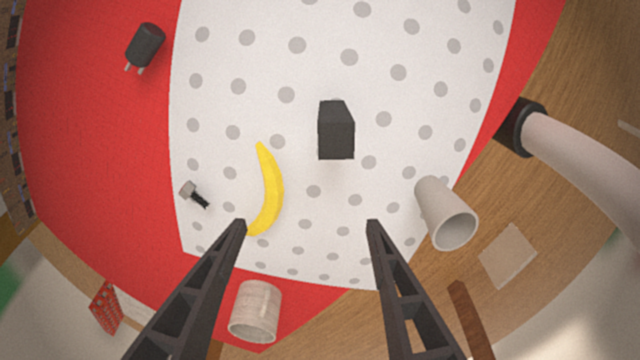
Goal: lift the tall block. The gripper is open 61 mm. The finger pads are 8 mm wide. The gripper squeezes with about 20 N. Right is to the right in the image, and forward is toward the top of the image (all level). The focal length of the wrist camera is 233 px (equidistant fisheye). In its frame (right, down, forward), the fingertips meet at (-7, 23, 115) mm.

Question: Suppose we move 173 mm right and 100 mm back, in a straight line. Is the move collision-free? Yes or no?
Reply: Yes

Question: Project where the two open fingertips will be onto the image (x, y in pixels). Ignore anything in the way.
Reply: (468, 303) and (513, 290)

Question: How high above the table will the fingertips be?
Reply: 176 mm

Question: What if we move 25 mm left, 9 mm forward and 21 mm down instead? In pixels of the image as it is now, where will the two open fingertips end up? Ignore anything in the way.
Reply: (215, 187) and (317, 187)

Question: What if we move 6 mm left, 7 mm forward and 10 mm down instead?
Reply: (238, 202) and (352, 202)

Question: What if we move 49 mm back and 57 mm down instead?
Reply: (275, 226) and (349, 226)

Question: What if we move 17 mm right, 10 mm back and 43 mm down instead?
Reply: (290, 196) and (379, 196)

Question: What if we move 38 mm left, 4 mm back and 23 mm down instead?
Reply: (203, 203) and (295, 205)

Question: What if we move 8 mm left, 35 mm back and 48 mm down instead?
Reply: (261, 219) and (341, 219)

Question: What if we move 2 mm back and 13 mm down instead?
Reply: (253, 213) and (362, 214)

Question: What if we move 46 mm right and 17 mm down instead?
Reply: (335, 206) and (435, 204)
